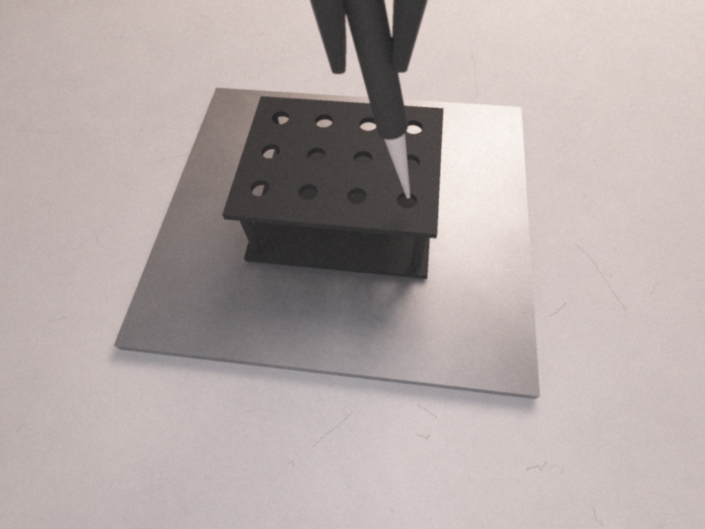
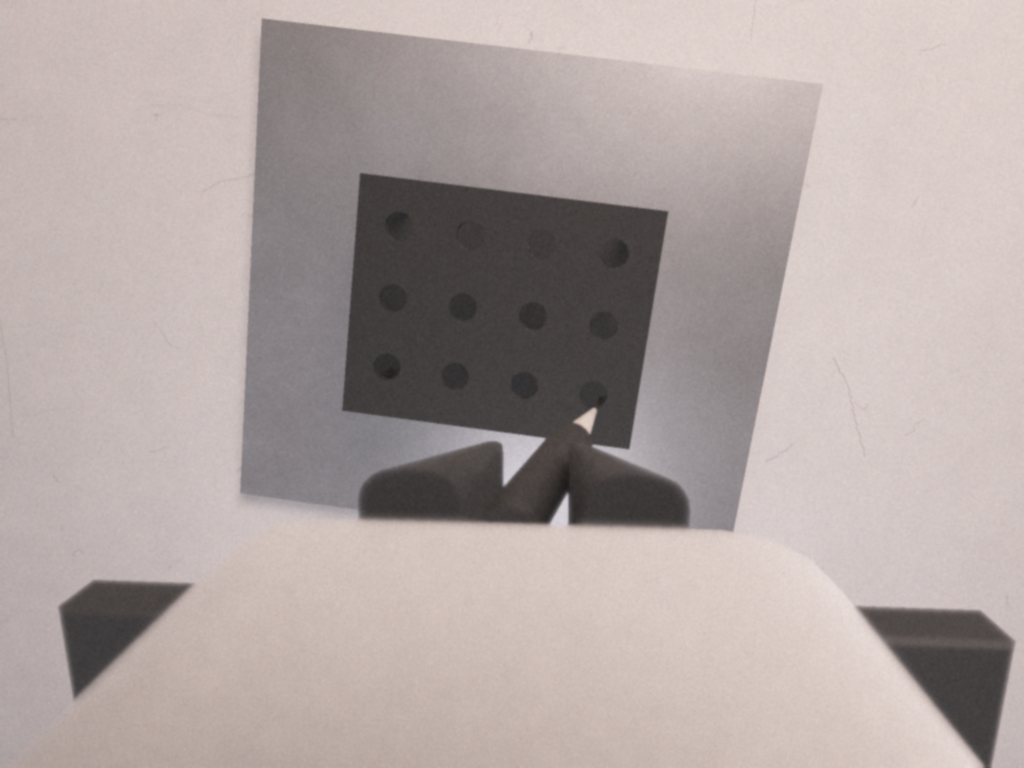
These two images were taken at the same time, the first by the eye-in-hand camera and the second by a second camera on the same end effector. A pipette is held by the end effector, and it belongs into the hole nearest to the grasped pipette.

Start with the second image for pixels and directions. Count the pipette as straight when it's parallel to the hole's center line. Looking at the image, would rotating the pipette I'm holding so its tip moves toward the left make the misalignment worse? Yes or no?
No

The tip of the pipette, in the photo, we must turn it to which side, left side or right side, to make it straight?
left

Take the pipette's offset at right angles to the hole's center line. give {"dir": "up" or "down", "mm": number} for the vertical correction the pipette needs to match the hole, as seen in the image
{"dir": "up", "mm": 3}

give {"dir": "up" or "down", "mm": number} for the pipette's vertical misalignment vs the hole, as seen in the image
{"dir": "down", "mm": 3}
